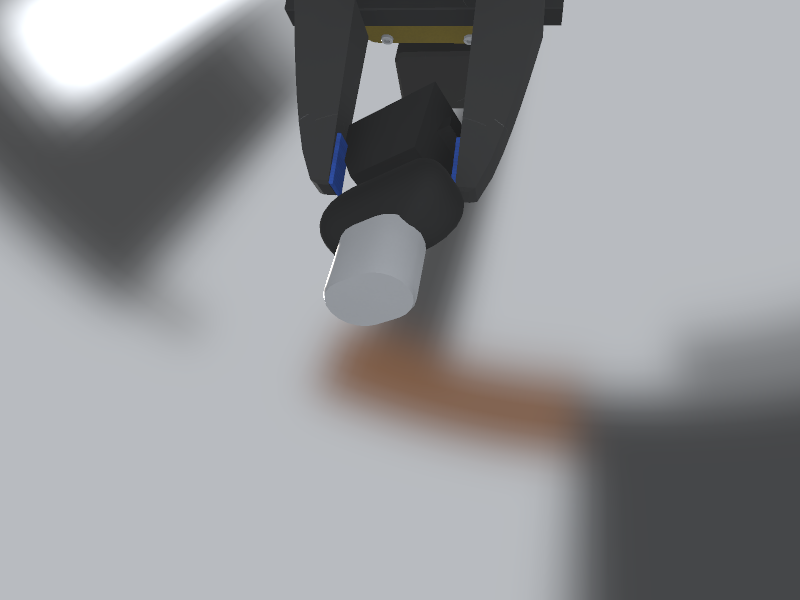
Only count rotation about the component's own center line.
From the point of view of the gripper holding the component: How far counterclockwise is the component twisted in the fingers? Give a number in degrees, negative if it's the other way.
-28
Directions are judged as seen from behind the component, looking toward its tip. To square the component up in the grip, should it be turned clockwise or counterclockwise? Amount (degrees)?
counterclockwise, 28 degrees
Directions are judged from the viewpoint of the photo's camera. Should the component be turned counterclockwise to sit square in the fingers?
no
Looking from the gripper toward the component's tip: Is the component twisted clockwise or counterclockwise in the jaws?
clockwise
